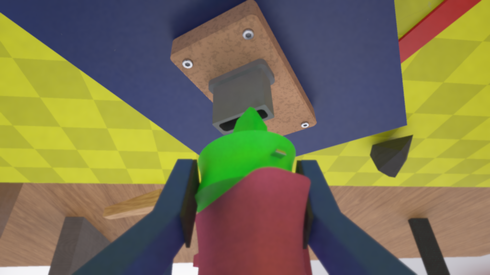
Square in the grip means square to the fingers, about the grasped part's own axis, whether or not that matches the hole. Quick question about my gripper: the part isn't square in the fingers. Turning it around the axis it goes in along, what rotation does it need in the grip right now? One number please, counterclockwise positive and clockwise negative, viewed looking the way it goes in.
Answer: 31°
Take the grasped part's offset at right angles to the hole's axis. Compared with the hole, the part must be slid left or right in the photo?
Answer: Left
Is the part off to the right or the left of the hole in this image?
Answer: The right
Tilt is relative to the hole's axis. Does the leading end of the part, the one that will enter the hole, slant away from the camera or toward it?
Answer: away
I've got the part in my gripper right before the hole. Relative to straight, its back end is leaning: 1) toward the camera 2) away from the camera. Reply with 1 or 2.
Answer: 1
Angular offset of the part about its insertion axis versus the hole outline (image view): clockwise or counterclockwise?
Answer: counterclockwise
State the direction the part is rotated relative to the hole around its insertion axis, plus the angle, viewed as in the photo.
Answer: counterclockwise, 31°
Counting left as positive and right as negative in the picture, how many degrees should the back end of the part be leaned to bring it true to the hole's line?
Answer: -3°
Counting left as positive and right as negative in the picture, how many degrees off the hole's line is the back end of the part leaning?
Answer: 3°
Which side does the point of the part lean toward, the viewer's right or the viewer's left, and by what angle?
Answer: The viewer's right, 3°
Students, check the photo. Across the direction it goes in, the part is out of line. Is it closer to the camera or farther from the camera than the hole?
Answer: Closer
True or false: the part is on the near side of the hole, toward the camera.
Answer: True
